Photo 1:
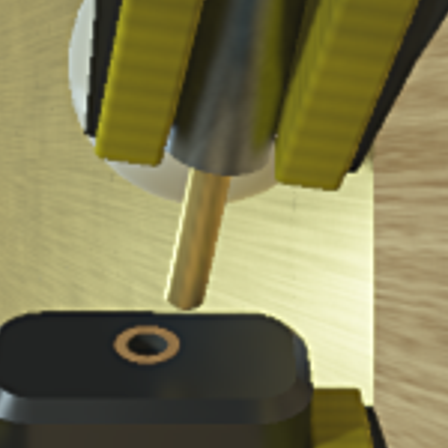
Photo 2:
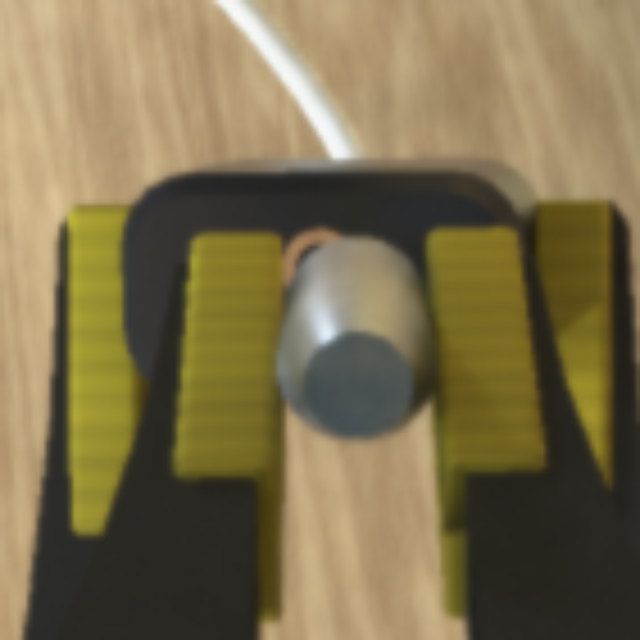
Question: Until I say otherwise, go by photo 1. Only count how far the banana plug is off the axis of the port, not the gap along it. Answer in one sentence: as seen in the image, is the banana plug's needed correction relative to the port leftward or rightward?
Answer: Its needed correction is leftward.

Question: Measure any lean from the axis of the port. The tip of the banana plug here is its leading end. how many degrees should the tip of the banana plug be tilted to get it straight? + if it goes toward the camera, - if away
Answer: +2.7°

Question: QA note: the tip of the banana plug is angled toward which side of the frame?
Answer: Left
